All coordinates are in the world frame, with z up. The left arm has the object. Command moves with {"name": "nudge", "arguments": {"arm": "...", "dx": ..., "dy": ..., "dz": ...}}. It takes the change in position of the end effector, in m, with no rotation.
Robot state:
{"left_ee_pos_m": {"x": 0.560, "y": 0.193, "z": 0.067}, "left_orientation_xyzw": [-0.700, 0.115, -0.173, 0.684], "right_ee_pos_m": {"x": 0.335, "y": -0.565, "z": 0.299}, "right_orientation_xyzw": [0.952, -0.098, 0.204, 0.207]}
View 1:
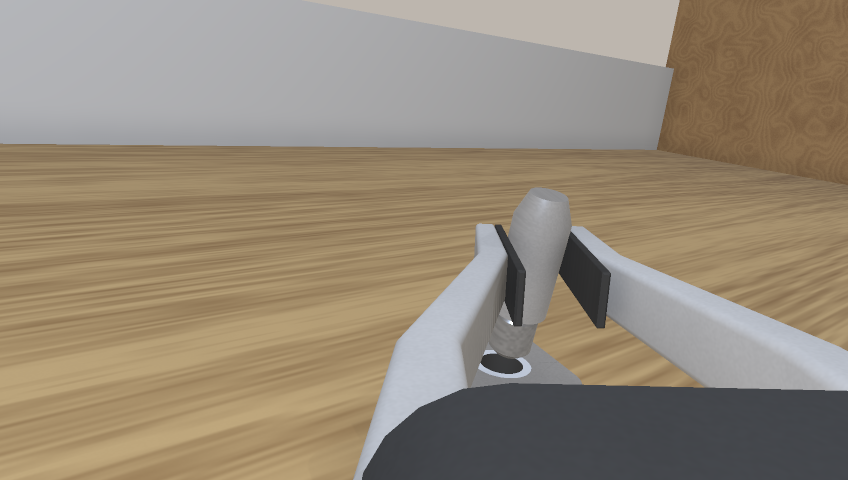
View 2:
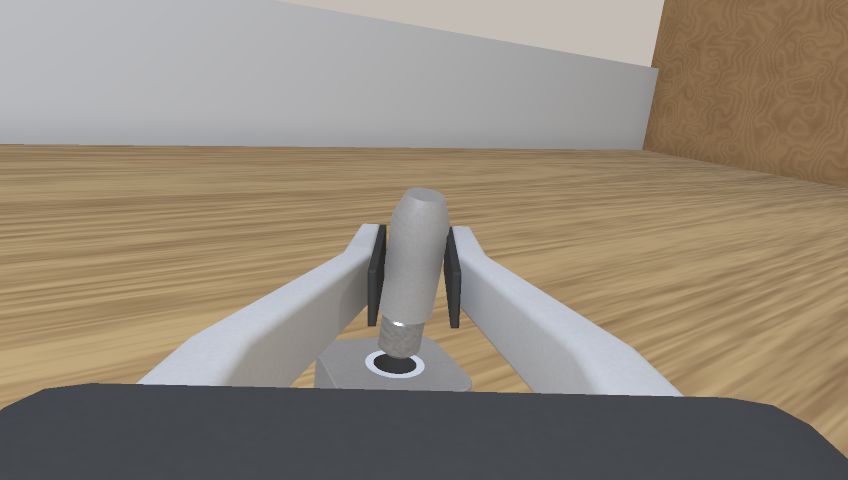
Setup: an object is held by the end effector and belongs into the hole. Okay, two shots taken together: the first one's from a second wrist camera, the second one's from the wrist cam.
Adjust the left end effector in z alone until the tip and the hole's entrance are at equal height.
{"name": "nudge", "arguments": {"arm": "left", "dx": 0.000, "dy": 0.000, "dz": -0.007}}
